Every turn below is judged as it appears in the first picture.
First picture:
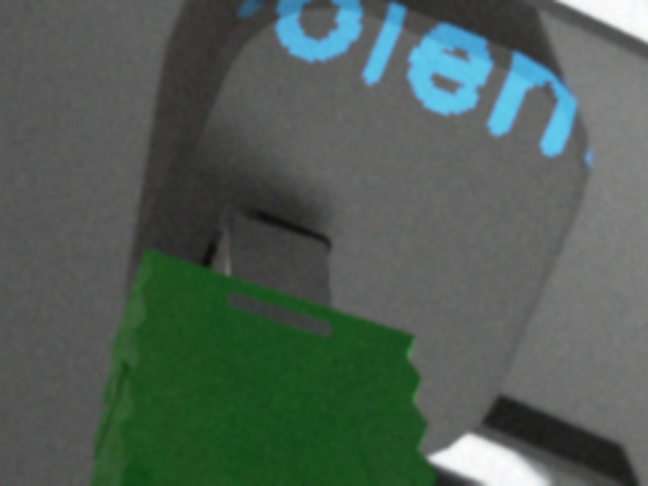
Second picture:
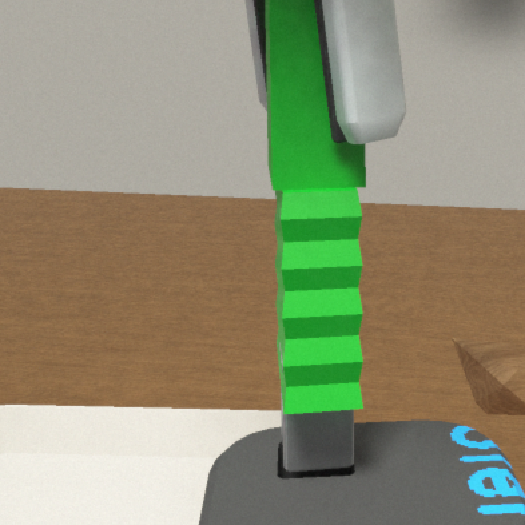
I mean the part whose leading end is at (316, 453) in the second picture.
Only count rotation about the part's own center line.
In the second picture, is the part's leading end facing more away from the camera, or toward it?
Away

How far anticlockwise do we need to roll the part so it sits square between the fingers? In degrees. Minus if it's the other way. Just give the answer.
+18

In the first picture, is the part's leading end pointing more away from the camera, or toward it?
Away
